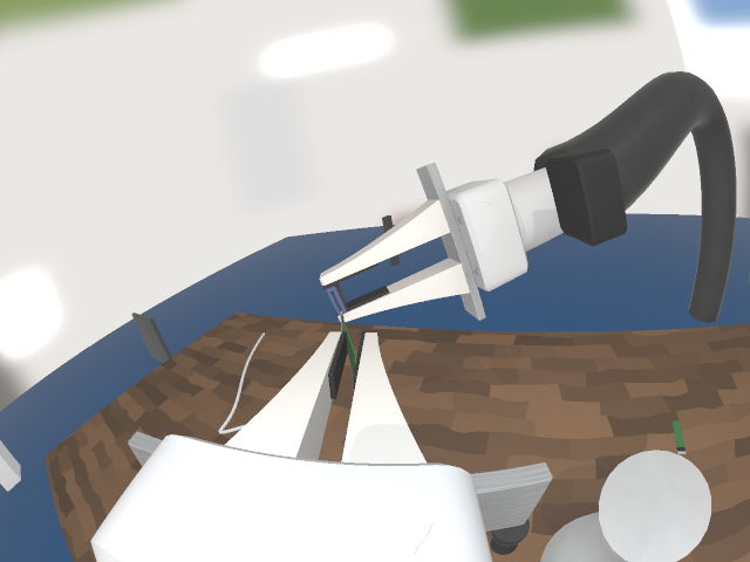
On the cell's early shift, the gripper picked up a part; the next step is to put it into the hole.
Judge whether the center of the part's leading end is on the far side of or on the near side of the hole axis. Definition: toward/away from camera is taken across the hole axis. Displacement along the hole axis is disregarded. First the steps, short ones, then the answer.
Tip at (341, 322), hole at (336, 301)
Gap along the axis ≈ 15.5 mm
Pushed straight in, it lands at (341, 312)
Its miss has a component of 10.7 px to the far side
Scale that way ≈ 1.56 px/mm
Offset = 10.7 / 1.56 = 6.9 mm
So: far side
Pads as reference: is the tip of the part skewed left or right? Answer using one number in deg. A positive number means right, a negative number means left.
-15
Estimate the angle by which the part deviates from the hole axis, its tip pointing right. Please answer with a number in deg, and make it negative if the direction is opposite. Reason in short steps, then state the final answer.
Tip at (341, 322)
30 mm back along its center line: (348, 344)
If it were straight, that would be at (341, 346)
The difference has a component of 6.7 px right
At about 2.14 px/mm, that's 6.7 / 2.14 = 3.1 mm
Its back end leans asin(3.1 / 30) = 6° that way, so its tip points left
So: -6
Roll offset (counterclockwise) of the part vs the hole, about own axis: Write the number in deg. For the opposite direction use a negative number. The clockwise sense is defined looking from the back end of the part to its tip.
-22
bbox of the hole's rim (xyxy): [330, 291, 342, 311]
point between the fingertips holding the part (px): (354, 342)
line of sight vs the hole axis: 19 degrees
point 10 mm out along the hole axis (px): (336, 307)
